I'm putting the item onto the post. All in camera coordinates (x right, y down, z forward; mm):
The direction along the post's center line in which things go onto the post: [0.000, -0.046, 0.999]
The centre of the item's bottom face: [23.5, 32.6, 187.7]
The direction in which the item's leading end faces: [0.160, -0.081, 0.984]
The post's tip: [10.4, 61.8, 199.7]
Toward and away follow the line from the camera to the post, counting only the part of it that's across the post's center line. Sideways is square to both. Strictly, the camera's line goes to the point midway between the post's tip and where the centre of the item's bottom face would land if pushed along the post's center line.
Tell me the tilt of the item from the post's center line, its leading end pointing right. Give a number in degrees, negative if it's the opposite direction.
9

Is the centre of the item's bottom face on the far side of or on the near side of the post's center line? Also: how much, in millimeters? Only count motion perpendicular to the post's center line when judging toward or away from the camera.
near side, 24.7 mm

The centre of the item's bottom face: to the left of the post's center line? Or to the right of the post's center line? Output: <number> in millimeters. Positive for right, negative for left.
21.2
